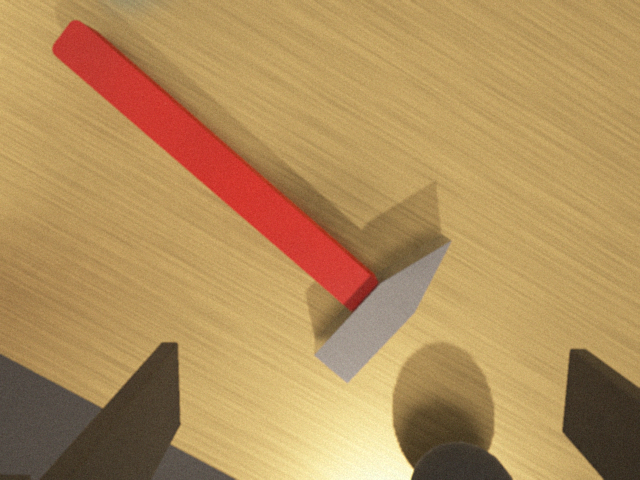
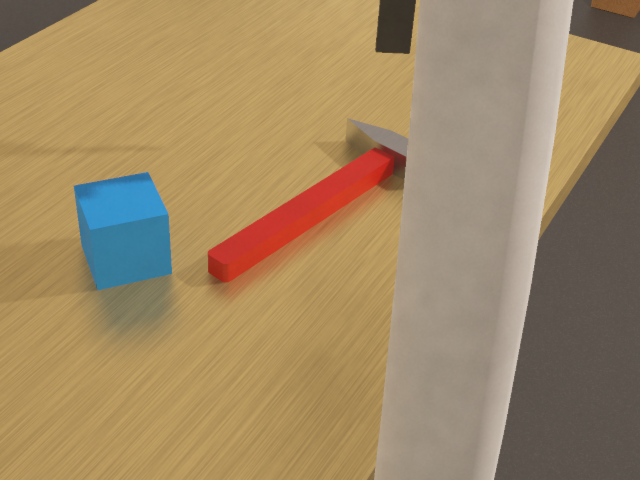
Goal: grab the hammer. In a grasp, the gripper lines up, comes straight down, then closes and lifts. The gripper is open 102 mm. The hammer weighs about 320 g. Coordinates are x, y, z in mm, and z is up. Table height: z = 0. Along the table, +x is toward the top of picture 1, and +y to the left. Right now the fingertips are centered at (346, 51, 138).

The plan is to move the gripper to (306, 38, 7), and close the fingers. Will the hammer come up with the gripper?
Yes

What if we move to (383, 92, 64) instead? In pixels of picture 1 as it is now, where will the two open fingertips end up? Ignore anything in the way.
(127, 215) and (383, 219)

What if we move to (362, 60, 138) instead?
(143, 326) and (534, 332)
